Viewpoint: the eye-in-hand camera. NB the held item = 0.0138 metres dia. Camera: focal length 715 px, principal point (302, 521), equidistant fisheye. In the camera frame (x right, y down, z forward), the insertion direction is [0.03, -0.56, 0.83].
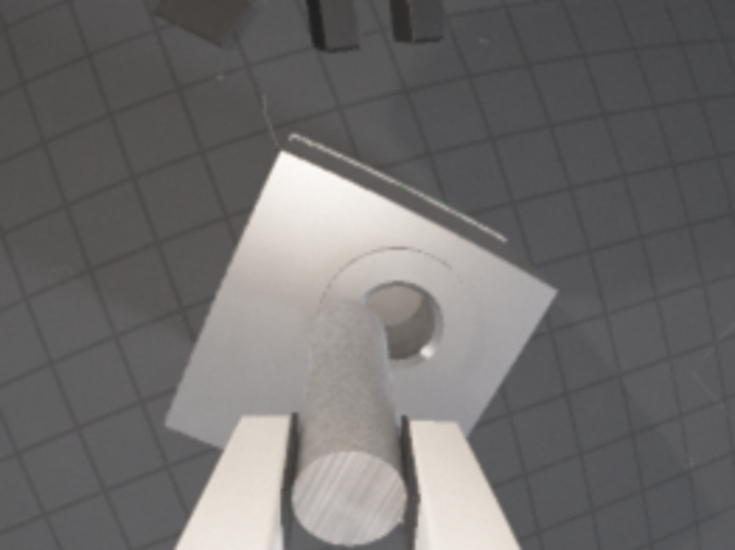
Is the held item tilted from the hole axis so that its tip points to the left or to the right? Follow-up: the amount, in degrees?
right, 2°

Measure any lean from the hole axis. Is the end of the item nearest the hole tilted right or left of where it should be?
right

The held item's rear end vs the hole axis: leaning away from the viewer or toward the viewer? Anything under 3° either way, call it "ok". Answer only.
ok

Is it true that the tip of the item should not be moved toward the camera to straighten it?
Yes

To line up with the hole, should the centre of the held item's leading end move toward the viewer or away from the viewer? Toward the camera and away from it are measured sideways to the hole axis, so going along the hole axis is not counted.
away
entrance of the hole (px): (397, 326)
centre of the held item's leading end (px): (348, 321)
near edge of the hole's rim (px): (391, 289)
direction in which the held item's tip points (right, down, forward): [0.05, -0.59, 0.80]
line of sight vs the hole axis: 19°
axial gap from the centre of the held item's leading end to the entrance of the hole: 4 mm
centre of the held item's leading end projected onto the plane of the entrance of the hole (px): (347, 315)
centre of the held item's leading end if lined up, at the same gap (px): (399, 332)
